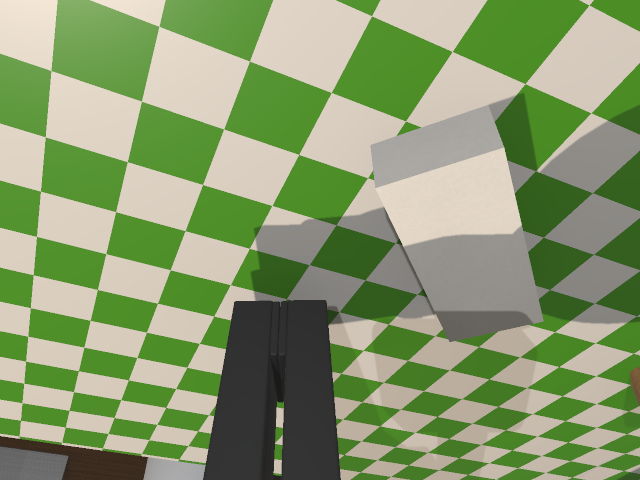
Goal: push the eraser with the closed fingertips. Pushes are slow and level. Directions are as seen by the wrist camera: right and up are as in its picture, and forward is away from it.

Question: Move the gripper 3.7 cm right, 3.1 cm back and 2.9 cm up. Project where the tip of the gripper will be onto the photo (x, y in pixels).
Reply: [461, 207]

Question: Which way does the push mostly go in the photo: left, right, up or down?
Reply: right

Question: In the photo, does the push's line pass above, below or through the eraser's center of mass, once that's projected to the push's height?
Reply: Above it

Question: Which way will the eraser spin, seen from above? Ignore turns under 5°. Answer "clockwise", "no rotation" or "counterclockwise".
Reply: clockwise
